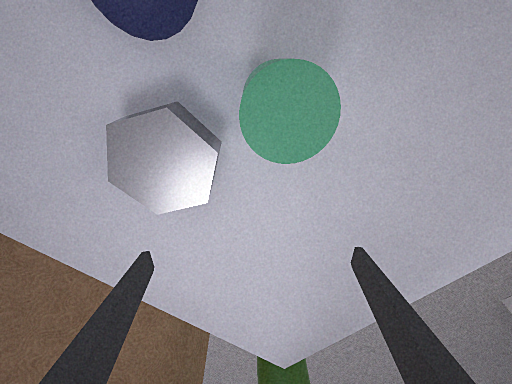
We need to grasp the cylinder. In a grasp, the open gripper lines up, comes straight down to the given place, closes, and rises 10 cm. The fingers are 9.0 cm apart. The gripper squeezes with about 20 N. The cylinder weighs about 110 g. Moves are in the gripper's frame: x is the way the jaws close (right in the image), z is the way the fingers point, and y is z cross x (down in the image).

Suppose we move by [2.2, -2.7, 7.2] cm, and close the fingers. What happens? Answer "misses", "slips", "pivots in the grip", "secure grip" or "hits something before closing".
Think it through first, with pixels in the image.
Open fingertips: [215, 147] and [351, 145]
Their height above the table: 3.4 cm
Way in: clear.
The fingers overlap it by 2.8 cm from their tips.
They meet a corner or a slope.
That's too steep for friction to hold.
Answer: slips

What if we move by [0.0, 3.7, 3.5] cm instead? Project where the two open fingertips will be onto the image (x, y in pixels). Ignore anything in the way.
[184, 261] and [321, 258]

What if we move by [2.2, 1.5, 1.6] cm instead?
[211, 256] and [377, 253]
